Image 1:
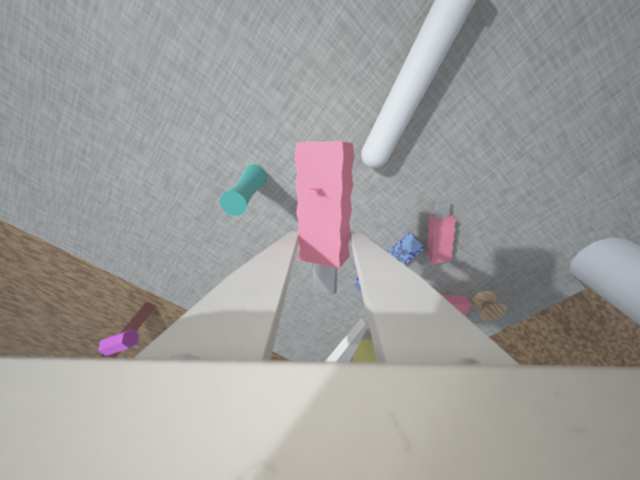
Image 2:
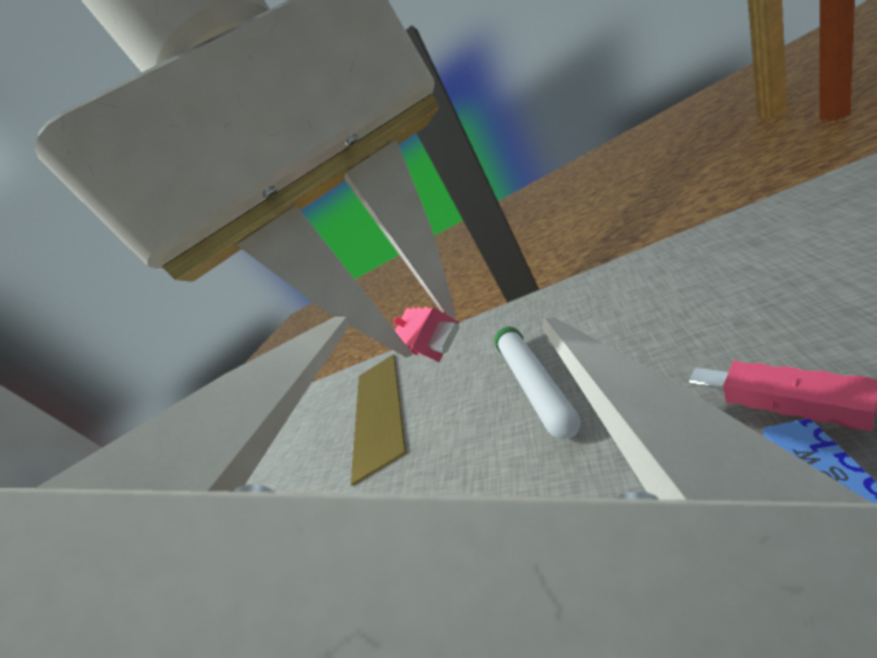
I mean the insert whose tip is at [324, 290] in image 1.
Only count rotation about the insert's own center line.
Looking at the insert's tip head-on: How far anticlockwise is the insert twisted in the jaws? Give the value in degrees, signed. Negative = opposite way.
23
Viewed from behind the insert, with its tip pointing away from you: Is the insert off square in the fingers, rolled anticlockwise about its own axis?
No
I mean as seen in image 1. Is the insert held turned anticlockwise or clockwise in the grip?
Clockwise
